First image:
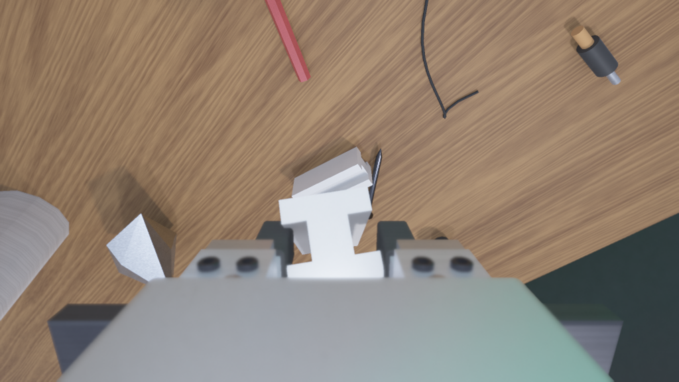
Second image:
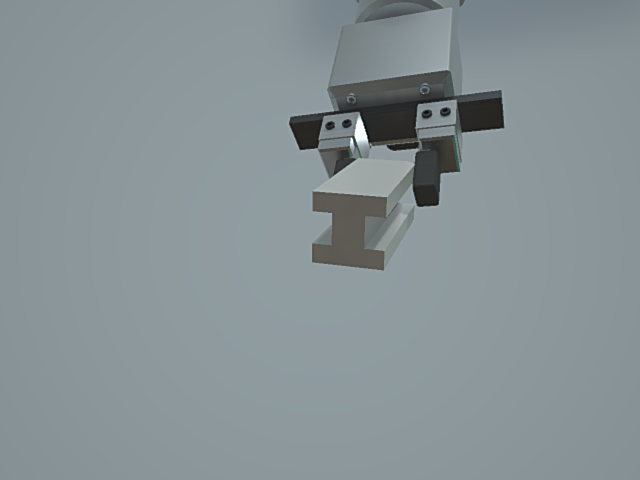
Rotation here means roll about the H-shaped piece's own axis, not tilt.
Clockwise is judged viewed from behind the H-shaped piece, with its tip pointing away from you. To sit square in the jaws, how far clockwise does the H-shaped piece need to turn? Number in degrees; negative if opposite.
9

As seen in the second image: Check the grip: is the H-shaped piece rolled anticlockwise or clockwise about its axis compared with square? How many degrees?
clockwise, 9°

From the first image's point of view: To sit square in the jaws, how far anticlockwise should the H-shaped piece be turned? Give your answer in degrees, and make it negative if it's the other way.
-9

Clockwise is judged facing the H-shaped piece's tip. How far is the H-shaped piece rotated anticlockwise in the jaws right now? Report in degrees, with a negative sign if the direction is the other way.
-9
